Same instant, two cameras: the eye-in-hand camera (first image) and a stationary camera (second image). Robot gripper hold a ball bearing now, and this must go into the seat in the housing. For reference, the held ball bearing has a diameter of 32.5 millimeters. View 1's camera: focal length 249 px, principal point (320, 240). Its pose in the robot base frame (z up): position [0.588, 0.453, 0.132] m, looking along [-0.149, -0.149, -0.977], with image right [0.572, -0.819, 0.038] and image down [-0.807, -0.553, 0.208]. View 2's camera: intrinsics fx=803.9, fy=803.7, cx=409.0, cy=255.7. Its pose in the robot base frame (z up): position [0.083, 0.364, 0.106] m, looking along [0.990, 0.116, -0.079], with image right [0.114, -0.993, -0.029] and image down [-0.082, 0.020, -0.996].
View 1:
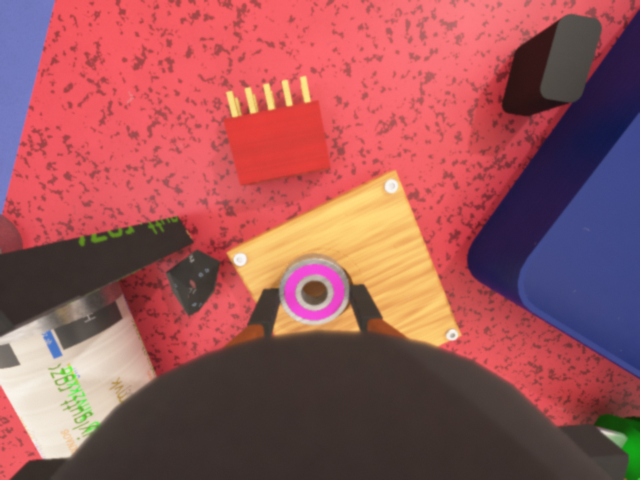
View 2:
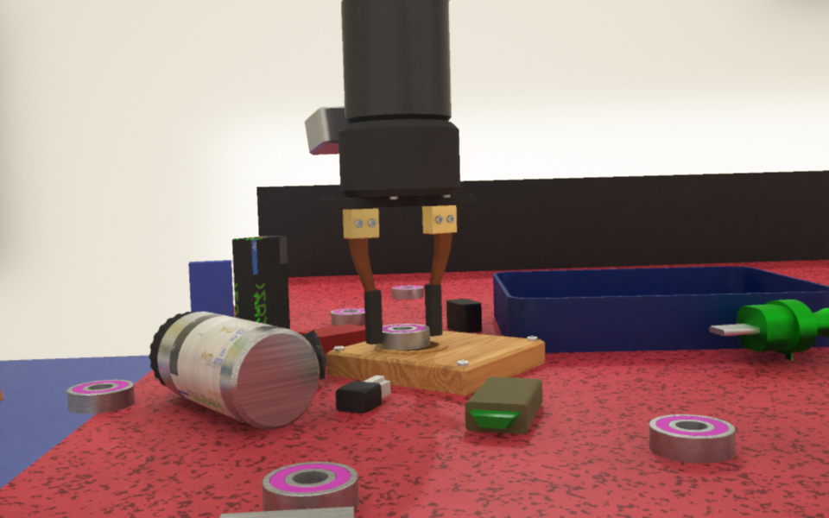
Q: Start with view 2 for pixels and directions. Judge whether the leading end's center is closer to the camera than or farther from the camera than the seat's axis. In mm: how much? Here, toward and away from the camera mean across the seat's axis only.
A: 1.6 mm farther

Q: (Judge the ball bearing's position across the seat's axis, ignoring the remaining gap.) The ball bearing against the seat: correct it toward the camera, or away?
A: toward the camera
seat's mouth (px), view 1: (321, 291)
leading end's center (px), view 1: (314, 284)
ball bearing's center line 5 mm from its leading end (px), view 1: (314, 288)
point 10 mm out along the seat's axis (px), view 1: (322, 300)
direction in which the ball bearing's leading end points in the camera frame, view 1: [-0.04, -0.21, 0.98]
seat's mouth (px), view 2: (411, 345)
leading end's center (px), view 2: (402, 344)
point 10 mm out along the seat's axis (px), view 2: (410, 328)
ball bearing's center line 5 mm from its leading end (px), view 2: (402, 336)
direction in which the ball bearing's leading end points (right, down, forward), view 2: [0.03, 1.00, 0.08]
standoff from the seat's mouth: 0.1 mm
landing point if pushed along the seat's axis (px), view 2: (402, 345)
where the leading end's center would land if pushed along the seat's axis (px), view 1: (314, 284)
